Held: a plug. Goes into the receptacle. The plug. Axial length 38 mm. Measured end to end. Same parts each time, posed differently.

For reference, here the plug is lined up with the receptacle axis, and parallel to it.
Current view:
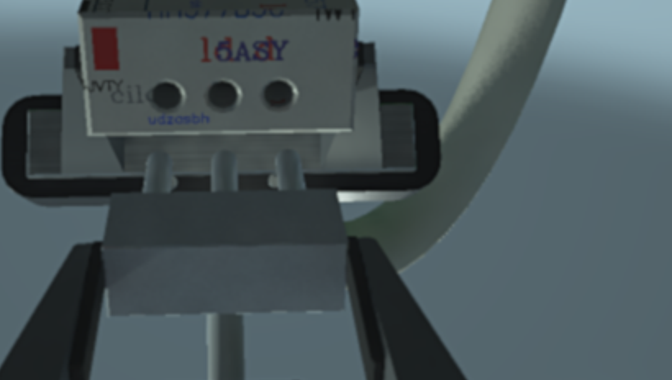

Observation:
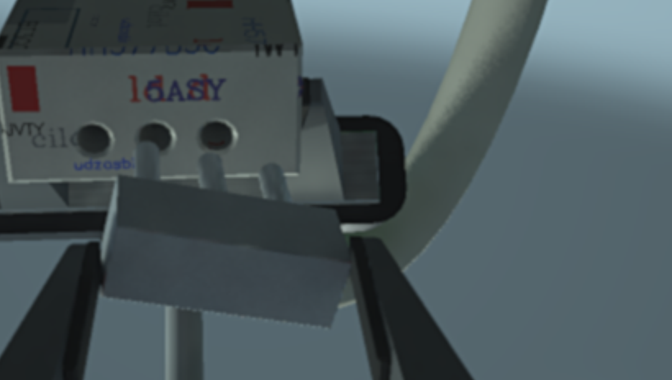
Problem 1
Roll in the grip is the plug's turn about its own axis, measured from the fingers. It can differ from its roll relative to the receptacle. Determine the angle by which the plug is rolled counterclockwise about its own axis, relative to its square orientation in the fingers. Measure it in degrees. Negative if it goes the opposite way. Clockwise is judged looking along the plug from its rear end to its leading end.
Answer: -14

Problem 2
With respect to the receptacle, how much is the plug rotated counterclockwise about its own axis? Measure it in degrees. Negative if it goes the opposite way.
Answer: -14

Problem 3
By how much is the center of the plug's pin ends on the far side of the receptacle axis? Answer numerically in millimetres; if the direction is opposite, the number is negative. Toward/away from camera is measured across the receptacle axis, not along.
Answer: 0.1

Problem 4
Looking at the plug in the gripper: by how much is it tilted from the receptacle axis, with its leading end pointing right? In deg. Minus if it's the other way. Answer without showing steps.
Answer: -4
